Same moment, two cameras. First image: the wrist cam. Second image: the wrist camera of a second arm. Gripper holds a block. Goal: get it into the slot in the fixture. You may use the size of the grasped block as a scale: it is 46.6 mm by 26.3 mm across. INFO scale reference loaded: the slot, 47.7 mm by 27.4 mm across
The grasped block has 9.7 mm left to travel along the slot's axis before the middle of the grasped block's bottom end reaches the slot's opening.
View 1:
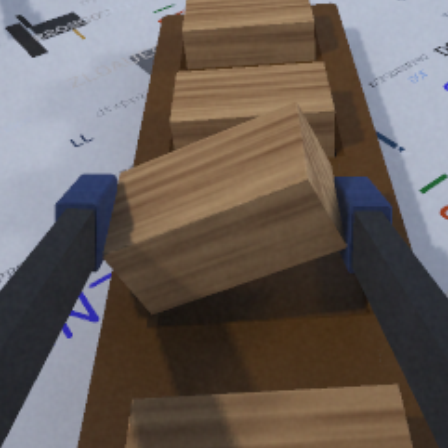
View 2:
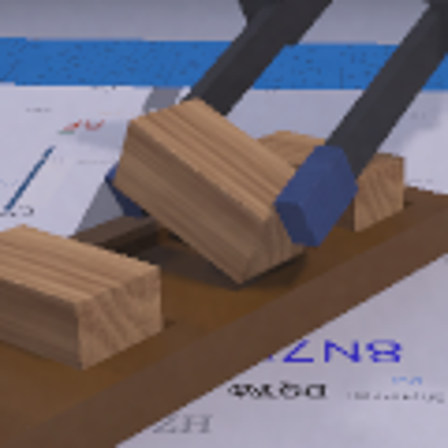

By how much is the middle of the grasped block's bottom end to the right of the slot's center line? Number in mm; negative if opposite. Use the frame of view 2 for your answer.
+2
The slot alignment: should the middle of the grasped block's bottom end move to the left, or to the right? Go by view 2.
left
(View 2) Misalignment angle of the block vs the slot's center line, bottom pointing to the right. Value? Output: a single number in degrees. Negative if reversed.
-16
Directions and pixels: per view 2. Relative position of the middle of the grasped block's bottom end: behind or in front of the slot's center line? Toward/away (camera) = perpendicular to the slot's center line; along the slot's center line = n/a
in front
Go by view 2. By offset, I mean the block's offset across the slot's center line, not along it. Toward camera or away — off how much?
2 mm toward the camera.
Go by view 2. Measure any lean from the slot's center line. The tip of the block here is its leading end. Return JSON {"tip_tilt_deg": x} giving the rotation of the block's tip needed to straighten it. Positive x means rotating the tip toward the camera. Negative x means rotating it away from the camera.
{"tip_tilt_deg": 15}
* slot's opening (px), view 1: [260, 265]
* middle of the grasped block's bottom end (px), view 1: [245, 237]
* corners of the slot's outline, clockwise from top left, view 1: [166, 229], [351, 217], [370, 307], [156, 320]
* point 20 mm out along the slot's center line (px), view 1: [255, 204]
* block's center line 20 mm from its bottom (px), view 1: [205, 178]
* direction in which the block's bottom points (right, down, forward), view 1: [0.44, 0.76, 0.48]
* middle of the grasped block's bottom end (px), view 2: [207, 219]
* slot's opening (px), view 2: [200, 251]
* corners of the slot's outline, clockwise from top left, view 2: [101, 246], [169, 218], [300, 256], [235, 288]
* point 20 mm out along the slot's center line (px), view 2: [197, 181]
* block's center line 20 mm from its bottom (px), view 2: [227, 158]
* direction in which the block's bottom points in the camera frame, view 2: [-0.32, 0.73, 0.60]
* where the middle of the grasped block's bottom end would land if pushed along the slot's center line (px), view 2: [208, 253]
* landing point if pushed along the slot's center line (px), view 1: [248, 266]
